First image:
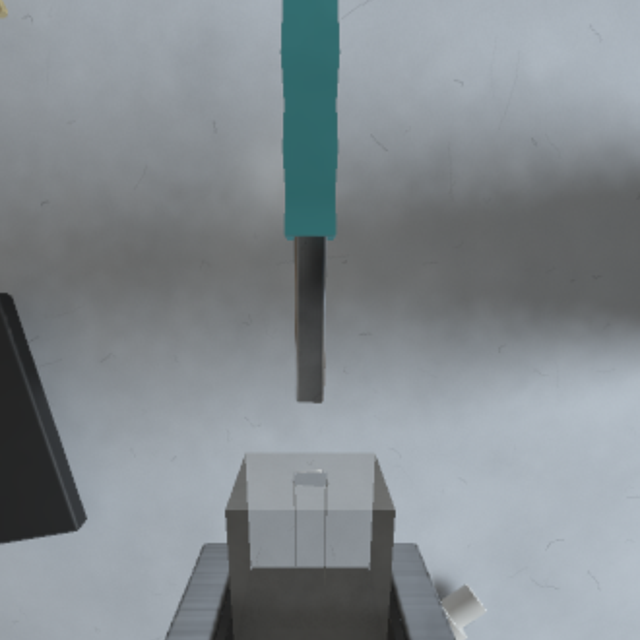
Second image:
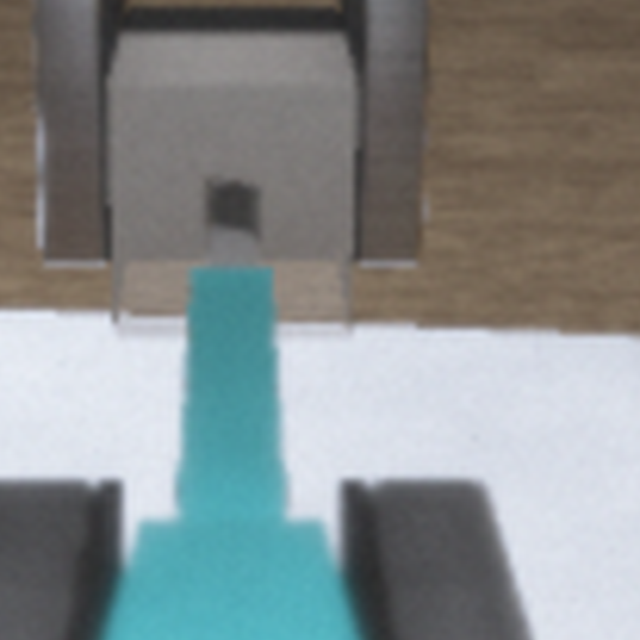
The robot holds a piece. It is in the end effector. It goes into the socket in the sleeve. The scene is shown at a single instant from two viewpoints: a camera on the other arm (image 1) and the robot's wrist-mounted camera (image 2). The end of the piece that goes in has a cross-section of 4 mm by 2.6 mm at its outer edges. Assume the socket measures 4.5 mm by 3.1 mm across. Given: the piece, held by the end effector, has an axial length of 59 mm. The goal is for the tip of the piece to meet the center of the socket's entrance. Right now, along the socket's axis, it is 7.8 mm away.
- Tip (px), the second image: [231, 258]
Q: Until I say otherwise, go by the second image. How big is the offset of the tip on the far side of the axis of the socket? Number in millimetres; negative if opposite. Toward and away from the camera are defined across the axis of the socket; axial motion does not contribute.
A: 0.0
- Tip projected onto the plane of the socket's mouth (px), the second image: [231, 215]
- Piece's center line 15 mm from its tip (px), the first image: [310, 215]
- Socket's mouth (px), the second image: [231, 215]
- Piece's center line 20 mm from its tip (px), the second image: [231, 405]
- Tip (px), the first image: [310, 398]
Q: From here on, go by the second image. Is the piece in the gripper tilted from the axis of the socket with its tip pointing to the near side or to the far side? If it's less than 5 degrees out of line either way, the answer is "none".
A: none
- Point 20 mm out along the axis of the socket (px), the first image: [310, 253]
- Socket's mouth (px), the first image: [310, 477]
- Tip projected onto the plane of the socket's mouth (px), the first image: [310, 477]
